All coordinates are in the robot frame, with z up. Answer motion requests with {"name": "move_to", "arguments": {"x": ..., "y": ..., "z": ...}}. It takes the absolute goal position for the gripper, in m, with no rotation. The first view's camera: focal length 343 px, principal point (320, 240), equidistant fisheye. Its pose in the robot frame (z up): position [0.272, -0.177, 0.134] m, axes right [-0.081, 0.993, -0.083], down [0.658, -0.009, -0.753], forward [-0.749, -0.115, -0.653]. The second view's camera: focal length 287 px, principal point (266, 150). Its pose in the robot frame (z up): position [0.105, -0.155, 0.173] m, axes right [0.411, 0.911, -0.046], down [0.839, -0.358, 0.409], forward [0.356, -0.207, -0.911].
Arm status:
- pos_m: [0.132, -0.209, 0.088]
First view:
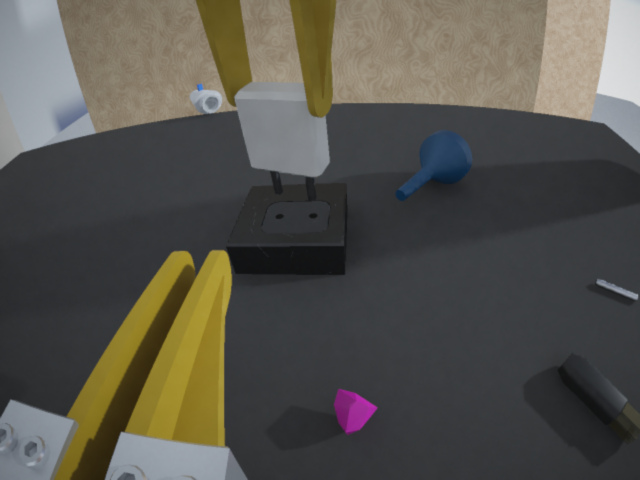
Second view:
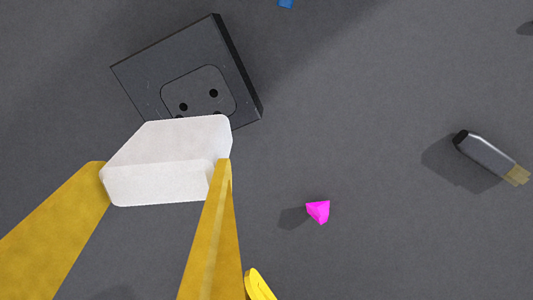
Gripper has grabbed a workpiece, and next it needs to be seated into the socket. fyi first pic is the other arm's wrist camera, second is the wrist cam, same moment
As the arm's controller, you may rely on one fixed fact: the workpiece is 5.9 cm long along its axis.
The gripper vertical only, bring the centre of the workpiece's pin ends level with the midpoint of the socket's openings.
{"name": "move_to", "arguments": {"x": 0.132, "y": -0.209, "z": 0.071}}
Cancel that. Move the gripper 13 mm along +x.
{"name": "move_to", "arguments": {"x": 0.145, "y": -0.209, "z": 0.088}}
